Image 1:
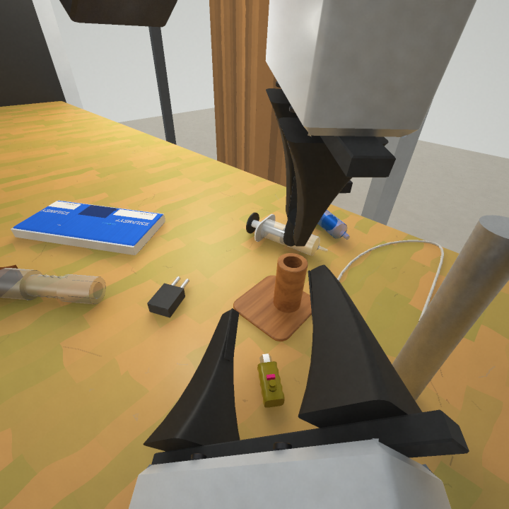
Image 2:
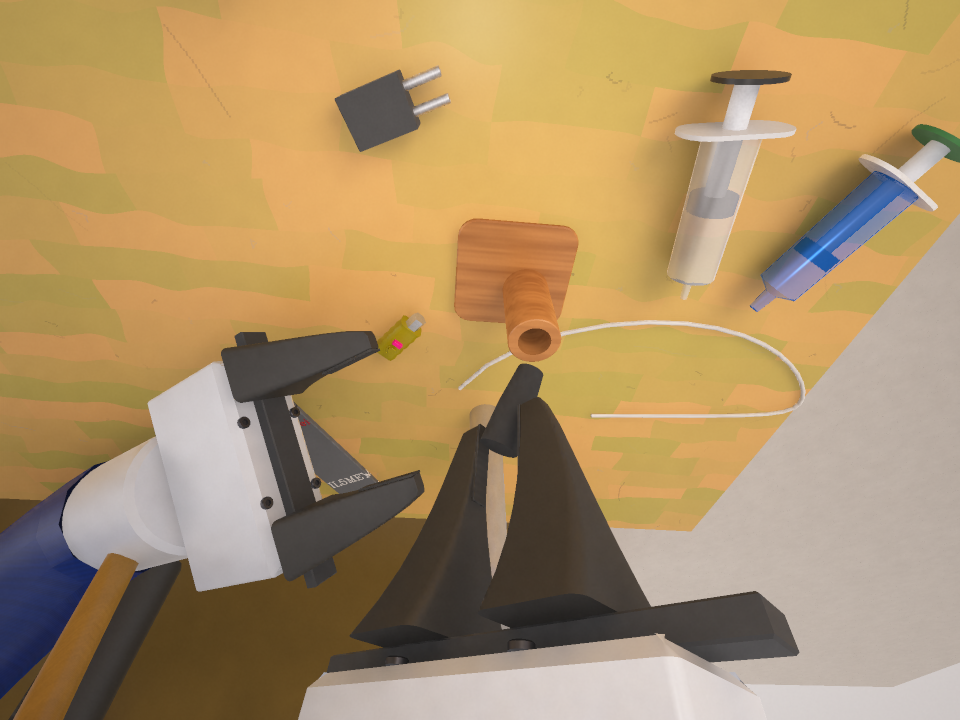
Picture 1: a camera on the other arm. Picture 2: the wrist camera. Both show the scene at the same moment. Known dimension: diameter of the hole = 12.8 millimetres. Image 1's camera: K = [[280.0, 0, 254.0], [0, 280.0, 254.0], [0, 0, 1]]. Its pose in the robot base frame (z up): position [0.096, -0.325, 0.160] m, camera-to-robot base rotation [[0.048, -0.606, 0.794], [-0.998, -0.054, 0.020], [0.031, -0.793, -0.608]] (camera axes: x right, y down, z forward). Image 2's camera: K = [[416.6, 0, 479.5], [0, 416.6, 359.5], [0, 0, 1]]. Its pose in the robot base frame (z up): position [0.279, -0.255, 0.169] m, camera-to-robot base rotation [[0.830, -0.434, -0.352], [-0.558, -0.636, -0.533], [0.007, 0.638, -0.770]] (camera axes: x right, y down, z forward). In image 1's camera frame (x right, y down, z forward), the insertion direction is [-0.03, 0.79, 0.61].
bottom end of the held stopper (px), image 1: [290, 239]
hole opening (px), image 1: [292, 261]
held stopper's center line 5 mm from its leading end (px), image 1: [292, 236]
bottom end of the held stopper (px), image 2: [530, 371]
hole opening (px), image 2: [534, 342]
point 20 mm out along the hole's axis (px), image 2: [540, 377]
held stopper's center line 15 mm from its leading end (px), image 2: [514, 408]
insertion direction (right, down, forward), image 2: [-0.01, -0.64, 0.77]
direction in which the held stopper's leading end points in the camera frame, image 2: [0.40, -0.81, 0.43]
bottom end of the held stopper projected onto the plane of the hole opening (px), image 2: [525, 337]
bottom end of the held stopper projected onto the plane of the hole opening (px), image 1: [287, 263]

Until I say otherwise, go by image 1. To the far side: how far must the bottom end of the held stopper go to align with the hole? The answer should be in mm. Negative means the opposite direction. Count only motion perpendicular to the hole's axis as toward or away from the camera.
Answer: +2.3

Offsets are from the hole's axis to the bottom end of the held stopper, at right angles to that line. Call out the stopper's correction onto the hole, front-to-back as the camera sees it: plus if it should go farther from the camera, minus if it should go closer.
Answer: +2.3 mm

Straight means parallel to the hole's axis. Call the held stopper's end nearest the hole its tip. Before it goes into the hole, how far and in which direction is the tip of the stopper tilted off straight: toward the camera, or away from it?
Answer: 32° away from the camera

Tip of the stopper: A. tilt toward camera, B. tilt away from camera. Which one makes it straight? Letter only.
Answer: A

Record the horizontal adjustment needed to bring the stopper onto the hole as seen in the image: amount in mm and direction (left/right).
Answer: 3.4 mm right

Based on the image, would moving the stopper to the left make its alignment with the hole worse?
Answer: Yes

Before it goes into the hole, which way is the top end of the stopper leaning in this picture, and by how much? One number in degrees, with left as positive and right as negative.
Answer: -8°

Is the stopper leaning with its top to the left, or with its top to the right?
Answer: Top to the right

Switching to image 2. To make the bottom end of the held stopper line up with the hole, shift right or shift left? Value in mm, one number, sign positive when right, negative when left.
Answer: +3.1
